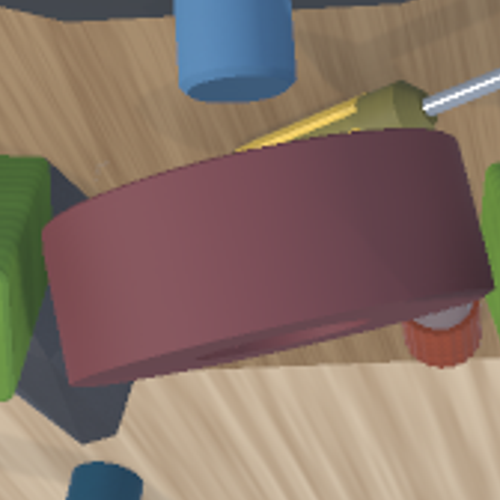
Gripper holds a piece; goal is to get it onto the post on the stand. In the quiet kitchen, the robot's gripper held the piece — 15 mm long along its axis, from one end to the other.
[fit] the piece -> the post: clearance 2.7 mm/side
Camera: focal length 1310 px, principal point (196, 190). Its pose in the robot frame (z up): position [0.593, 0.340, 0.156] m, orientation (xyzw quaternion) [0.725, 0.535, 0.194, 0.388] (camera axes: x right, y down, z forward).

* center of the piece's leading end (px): (248, 192)
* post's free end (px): (238, 90)
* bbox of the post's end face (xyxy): [187, 75, 289, 103]
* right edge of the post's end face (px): (289, 86)
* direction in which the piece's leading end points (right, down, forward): [-0.21, -0.96, 0.18]
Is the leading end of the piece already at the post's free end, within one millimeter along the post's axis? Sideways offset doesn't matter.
no
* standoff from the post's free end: 12 mm
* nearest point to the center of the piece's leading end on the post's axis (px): (245, 198)
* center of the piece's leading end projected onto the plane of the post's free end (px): (240, 82)
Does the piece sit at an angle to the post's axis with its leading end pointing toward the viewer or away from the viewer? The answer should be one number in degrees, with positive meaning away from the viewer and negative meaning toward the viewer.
-0.5
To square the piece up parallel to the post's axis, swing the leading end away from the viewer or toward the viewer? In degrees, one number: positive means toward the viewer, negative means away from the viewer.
-0.5
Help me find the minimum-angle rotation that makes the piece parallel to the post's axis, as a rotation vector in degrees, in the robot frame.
[7, -3, -4]
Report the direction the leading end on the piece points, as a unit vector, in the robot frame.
[-0.55, -0.14, -0.82]
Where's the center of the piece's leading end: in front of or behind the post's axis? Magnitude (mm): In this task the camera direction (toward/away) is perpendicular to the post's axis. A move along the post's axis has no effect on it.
3 mm in front
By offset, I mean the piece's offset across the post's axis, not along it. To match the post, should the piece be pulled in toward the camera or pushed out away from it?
Pushed out
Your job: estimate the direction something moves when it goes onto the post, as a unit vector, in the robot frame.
[-0.50, 0.00, -0.86]
